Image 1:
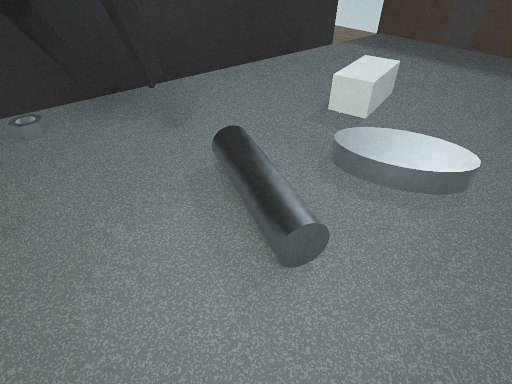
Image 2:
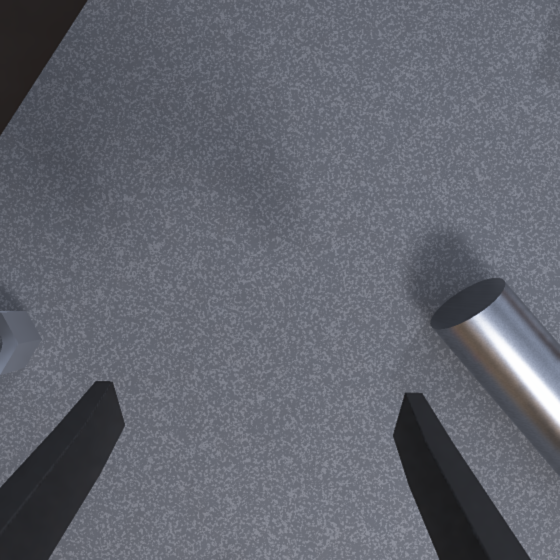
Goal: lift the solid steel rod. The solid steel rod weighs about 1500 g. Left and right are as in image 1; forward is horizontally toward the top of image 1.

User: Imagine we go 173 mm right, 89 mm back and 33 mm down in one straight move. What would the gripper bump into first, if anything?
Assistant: Nothing
